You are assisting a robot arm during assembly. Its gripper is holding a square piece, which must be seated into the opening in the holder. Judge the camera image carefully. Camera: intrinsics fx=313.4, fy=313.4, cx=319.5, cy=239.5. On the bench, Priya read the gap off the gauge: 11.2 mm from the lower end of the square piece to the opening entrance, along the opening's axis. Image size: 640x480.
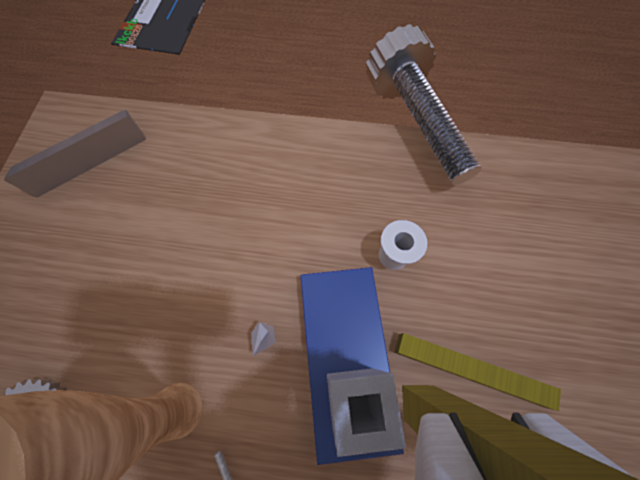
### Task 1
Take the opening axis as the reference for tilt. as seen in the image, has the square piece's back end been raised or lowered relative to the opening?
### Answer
it's been lowered.
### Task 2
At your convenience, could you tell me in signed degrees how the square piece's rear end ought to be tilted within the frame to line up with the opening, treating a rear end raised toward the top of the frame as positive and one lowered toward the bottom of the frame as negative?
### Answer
+3°
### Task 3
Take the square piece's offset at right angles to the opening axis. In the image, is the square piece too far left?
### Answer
No
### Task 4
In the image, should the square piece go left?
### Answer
Yes
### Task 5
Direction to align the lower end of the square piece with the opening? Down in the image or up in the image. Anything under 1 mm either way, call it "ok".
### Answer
Down
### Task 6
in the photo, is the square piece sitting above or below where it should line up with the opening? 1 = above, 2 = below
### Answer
1
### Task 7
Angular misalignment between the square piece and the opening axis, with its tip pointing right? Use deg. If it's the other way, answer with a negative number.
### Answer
1
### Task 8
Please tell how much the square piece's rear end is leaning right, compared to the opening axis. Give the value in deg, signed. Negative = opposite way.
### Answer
-1
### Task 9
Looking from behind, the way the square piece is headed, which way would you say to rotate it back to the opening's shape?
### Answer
Counterclockwise.
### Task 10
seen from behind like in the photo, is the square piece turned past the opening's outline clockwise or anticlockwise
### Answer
clockwise
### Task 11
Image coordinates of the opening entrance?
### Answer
(366, 413)
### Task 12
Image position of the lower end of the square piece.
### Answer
(418, 402)
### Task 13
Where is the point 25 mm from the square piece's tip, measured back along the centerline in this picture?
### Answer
(443, 420)
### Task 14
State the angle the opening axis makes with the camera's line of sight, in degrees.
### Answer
12°
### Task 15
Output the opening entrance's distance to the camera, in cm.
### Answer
14.0 cm
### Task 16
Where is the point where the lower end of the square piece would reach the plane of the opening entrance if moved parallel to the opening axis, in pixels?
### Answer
(410, 398)
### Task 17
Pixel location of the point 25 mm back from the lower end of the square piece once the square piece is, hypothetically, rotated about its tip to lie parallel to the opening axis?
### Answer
(445, 415)
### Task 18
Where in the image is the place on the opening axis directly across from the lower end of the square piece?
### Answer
(371, 419)
